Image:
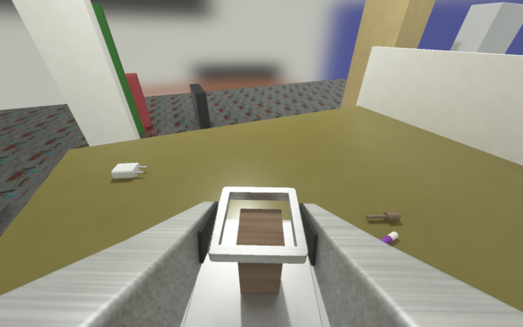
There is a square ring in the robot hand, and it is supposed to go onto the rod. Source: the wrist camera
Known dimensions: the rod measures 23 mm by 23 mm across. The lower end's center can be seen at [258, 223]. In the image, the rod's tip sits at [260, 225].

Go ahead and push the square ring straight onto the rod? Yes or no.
Yes. It's lined up and straight, so slide it straight on.
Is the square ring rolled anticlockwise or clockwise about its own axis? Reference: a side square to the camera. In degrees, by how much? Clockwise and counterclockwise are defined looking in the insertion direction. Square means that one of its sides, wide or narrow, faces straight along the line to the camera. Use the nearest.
clockwise, 1 degree
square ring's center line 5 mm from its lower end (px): [258, 216]
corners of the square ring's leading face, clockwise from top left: [224, 194], [293, 196], [306, 264], [208, 262]
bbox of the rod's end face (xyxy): [235, 208, 285, 246]
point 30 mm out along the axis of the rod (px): [261, 179]
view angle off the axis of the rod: 39 degrees
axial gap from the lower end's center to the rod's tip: 1.5 mm
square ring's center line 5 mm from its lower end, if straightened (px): [258, 216]
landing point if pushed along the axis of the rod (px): [258, 225]
